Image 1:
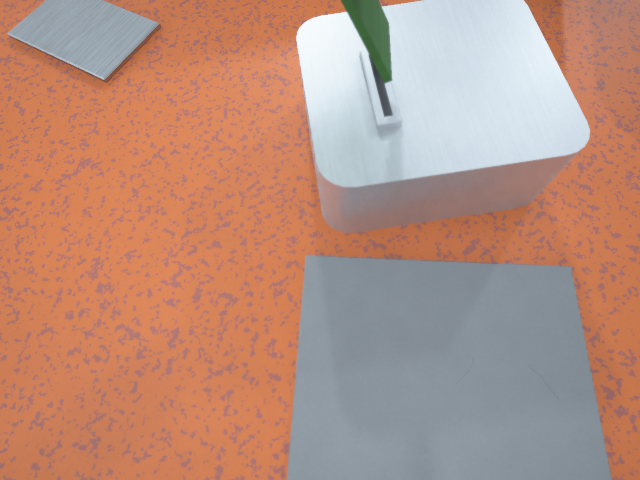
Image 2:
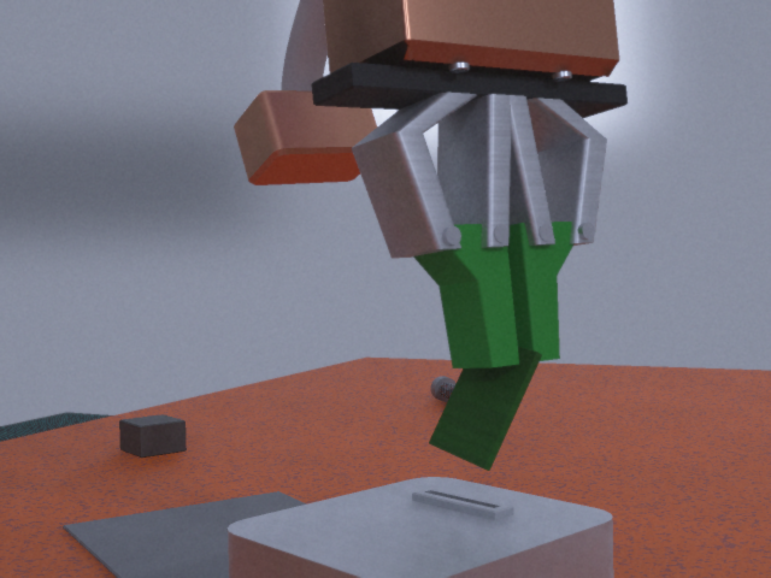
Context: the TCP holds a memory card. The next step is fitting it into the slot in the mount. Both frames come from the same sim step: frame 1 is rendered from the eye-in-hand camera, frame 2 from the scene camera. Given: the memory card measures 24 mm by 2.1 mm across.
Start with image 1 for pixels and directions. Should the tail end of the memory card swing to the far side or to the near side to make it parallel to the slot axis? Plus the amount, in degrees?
3° to the near side
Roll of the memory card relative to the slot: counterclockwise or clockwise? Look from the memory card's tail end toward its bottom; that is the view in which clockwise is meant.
Clockwise
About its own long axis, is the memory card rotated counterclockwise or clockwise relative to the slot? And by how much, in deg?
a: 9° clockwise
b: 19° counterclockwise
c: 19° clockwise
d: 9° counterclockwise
a
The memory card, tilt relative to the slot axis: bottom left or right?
Right
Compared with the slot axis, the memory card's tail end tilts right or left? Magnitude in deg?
29° left
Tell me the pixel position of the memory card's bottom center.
(387, 52)
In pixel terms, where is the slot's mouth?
(380, 83)
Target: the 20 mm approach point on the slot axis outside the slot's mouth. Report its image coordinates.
(387, 23)
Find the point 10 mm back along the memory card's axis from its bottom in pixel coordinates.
(372, 21)
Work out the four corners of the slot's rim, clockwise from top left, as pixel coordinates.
(368, 54), (376, 53), (393, 115), (384, 116)
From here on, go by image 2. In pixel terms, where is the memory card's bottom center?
(457, 456)
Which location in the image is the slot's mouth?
(461, 498)
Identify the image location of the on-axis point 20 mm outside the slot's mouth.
(459, 421)
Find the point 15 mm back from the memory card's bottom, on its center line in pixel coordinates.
(482, 403)
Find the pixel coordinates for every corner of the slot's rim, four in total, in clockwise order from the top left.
(423, 492), (430, 490), (500, 506), (493, 508)
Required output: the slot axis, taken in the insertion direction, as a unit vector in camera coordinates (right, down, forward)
[0.02, 1.00, 0.04]
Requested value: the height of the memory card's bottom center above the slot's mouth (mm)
11.0
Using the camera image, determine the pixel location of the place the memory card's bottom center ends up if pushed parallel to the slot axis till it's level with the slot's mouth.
(458, 499)
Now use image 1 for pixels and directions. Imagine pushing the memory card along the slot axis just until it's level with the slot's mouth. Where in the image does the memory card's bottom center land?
(383, 83)
